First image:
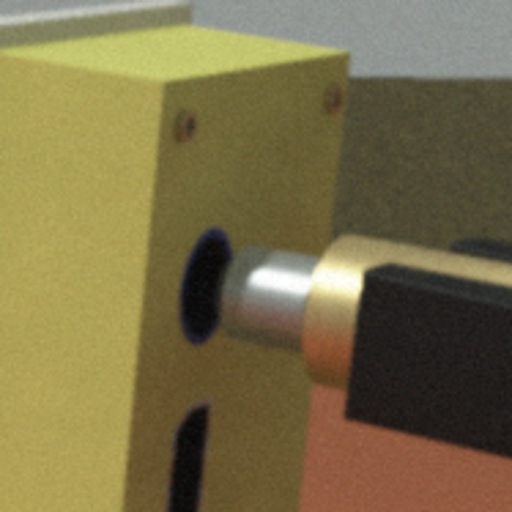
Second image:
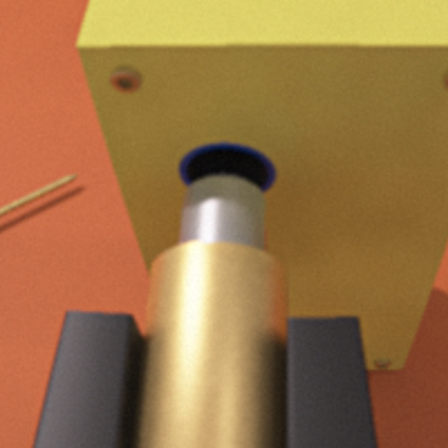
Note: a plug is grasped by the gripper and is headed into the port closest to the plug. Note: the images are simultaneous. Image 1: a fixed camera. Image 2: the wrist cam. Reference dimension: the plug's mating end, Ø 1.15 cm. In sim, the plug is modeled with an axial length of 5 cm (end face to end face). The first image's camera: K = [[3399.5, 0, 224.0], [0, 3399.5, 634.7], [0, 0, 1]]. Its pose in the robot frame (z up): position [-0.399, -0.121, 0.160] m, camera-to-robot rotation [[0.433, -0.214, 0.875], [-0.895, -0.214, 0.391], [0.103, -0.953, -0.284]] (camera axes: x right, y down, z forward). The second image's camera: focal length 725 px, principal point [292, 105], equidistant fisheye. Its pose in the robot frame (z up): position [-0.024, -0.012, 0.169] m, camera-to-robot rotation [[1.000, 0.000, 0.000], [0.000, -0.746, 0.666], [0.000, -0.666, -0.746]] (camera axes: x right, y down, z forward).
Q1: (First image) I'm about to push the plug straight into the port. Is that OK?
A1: Yes. It's lined up and straight, so guide it straight in.
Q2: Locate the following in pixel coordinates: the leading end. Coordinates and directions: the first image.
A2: [229, 290]
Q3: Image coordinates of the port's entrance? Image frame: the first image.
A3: [206, 286]
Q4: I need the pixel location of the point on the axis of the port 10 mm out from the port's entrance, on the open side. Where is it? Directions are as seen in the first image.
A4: [281, 301]
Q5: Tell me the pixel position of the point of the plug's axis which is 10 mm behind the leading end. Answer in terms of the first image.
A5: [305, 305]
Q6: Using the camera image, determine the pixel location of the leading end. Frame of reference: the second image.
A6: [225, 190]
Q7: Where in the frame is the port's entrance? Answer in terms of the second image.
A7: [227, 173]
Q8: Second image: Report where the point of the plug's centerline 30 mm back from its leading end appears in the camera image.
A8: [213, 389]
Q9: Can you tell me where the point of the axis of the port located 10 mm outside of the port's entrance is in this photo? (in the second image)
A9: [223, 231]
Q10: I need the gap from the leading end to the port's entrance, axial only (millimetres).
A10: 3 mm
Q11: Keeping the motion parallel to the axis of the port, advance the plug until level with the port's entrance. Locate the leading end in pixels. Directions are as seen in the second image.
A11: [226, 172]
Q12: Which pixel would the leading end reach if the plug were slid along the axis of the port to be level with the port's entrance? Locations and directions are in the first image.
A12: [206, 285]
